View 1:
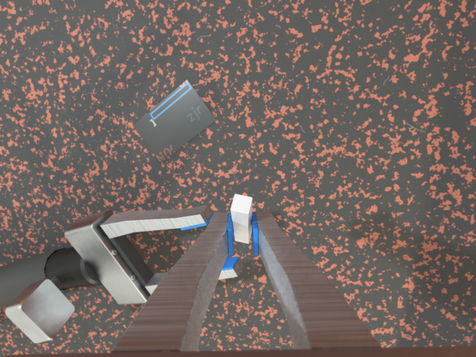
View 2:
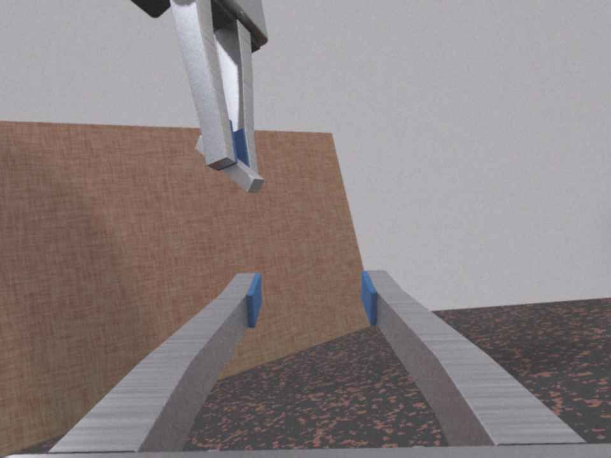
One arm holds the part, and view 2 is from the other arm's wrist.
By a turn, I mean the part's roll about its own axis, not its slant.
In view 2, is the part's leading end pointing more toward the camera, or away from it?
Toward

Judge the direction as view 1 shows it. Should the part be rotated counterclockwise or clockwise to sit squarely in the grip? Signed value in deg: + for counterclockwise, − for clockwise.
15

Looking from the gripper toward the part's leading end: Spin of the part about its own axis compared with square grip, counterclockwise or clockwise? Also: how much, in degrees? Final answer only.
Clockwise, 15°

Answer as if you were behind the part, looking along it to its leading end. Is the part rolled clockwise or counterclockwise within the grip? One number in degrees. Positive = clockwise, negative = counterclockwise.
15

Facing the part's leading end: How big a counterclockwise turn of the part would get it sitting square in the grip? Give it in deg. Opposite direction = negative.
-15
